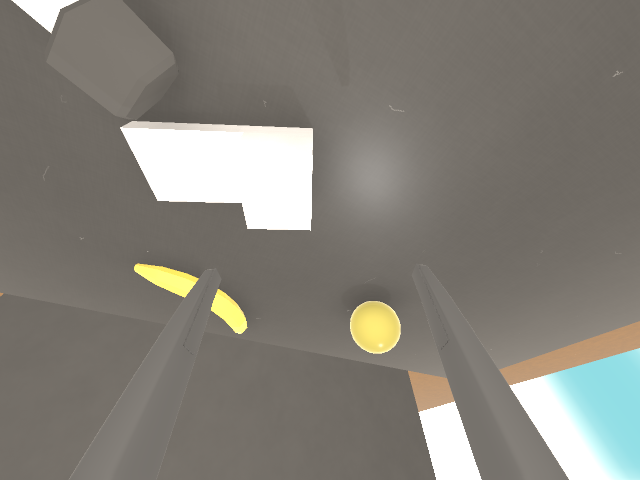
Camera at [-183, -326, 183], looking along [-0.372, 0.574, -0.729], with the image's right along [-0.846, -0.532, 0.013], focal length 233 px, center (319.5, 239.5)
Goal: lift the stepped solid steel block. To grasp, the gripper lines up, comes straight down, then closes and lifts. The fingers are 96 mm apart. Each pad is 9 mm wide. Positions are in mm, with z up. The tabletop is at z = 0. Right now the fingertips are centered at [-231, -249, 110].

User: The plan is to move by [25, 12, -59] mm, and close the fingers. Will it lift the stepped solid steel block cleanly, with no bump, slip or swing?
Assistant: No.
